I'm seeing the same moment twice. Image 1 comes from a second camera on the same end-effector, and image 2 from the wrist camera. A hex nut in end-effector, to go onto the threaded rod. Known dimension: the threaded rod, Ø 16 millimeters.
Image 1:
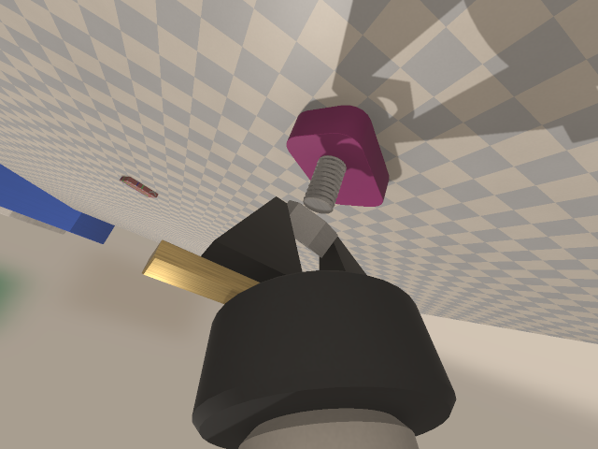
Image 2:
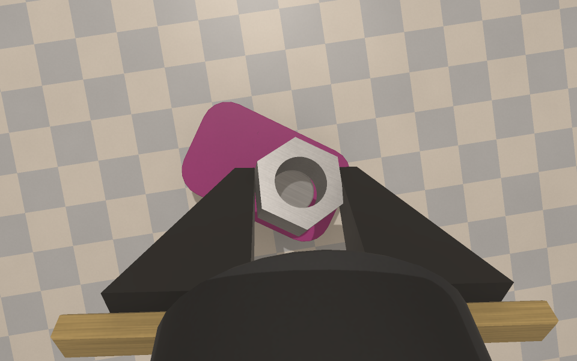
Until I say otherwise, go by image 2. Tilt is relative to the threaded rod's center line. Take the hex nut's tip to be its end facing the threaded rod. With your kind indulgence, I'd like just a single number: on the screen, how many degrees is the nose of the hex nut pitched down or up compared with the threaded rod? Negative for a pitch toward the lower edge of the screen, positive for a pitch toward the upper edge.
-20.1°

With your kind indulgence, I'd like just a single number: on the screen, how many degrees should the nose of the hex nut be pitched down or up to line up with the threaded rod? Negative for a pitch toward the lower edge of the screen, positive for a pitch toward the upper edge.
+20.1°

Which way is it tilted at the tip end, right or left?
left

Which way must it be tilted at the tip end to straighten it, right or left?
right
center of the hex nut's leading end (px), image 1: (313, 217)
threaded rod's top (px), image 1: (317, 206)
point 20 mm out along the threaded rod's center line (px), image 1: (304, 243)
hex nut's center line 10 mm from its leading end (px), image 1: (301, 233)
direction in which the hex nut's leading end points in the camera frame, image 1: [0.60, -0.80, 0.07]
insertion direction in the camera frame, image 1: [0.33, -0.89, 0.31]
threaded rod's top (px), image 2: (292, 191)
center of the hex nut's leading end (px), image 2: (293, 193)
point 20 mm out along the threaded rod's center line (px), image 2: (295, 198)
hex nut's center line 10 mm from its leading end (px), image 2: (298, 185)
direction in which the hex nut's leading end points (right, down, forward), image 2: [-0.17, 0.28, 0.94]
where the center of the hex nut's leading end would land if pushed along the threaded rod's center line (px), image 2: (292, 191)
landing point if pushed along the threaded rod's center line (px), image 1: (317, 206)

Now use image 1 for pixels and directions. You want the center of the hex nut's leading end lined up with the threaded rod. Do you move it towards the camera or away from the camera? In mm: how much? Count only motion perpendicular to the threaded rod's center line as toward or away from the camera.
towards, 0.1 mm
